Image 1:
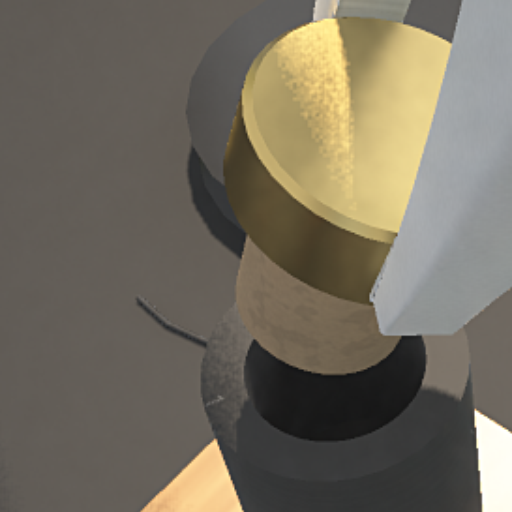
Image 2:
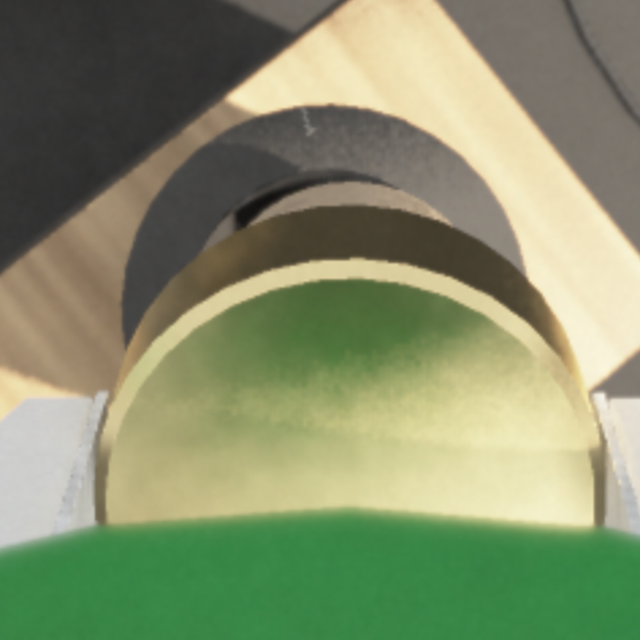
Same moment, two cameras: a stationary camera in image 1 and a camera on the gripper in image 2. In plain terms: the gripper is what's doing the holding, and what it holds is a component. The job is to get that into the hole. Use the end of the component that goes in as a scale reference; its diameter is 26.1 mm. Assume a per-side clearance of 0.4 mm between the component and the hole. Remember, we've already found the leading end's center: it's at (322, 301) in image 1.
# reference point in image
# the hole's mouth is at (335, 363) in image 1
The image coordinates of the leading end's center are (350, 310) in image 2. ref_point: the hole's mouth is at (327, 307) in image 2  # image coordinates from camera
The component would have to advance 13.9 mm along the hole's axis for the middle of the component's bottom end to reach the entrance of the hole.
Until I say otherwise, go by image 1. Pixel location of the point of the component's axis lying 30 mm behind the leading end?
(378, 163)

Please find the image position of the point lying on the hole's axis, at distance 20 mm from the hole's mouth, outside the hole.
(316, 280)

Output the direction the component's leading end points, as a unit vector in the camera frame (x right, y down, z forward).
[-0.35, 0.57, 0.74]

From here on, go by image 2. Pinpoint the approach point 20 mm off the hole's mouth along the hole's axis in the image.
(343, 311)

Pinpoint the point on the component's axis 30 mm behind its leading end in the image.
(350, 458)

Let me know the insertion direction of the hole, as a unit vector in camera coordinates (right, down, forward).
[-0.09, 0.09, 0.99]

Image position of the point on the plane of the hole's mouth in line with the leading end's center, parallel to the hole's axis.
(339, 308)

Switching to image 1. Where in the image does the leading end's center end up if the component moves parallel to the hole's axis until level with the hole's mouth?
(334, 357)

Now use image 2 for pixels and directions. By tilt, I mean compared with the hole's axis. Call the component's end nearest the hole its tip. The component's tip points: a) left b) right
b

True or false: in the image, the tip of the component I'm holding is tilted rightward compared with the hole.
True

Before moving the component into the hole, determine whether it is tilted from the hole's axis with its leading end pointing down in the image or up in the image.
up

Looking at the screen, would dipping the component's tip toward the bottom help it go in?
Yes
